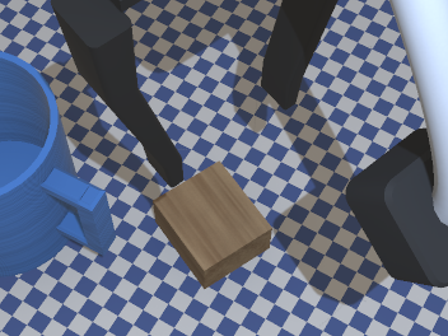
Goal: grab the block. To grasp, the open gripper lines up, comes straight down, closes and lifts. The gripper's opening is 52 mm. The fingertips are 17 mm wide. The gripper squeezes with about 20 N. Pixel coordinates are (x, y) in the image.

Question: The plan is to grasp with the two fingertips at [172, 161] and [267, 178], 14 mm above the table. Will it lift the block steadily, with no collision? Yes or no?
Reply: No
